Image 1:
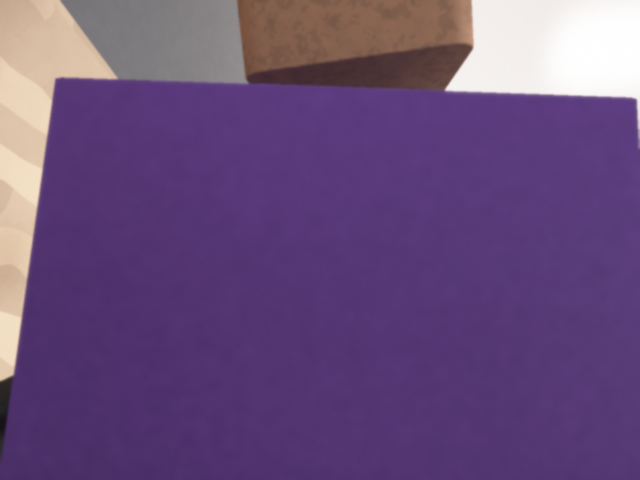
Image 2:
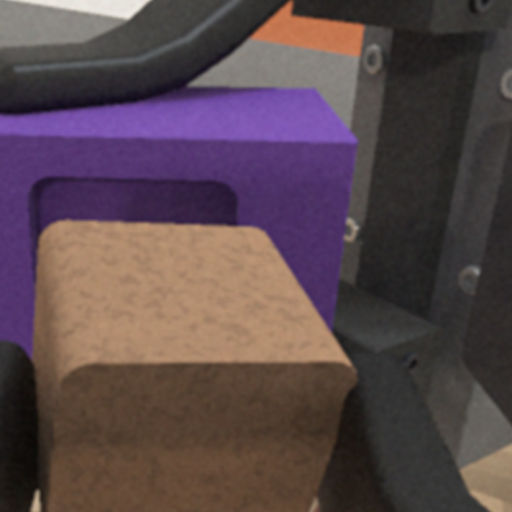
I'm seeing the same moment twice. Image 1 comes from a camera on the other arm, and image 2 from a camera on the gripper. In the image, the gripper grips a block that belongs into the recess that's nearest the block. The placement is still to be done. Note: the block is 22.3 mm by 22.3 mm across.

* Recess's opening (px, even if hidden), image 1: [354, 185]
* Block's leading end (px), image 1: [358, 90]
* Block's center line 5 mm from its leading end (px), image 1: [355, 46]
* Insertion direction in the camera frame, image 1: [-0.05, 0.99, -0.12]
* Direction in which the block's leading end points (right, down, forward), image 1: [0.09, 0.99, 0.11]
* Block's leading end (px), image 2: [146, 323]
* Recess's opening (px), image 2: [132, 277]
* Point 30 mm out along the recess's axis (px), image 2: [104, 430]
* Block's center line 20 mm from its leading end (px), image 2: [191, 466]
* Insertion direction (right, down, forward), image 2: [0.05, -0.46, 0.89]
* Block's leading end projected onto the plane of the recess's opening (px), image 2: [152, 278]
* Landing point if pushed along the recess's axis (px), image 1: [355, 180]
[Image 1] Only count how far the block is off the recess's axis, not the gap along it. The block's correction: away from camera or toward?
Away from the camera.
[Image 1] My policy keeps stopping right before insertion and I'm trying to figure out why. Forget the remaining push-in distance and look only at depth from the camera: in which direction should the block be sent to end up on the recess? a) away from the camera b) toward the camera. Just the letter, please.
a
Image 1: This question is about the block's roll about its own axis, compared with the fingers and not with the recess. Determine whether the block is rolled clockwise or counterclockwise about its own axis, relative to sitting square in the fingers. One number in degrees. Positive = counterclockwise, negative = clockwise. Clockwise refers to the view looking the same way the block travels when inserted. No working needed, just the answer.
-8
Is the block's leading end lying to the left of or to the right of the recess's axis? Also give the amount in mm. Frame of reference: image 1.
0 mm
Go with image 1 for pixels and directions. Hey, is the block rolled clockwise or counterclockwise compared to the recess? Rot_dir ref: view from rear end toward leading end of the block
Clockwise
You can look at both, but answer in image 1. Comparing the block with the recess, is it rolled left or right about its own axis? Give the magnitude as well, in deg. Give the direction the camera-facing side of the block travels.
Left, 7 degrees
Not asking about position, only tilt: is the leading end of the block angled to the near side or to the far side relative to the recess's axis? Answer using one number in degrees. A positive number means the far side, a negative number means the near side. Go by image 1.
14
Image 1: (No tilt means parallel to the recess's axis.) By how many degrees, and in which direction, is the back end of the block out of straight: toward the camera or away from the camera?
14°, toward the camera
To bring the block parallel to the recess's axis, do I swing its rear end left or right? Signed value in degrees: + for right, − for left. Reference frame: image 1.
7
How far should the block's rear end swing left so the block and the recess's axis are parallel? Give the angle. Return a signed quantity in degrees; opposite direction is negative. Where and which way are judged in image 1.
-7
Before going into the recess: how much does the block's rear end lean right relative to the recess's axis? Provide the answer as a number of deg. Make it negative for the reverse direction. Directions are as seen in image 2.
15
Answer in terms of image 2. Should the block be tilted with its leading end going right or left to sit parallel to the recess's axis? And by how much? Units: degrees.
Right, 15 degrees
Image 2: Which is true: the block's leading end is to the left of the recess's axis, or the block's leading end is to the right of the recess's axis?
Right
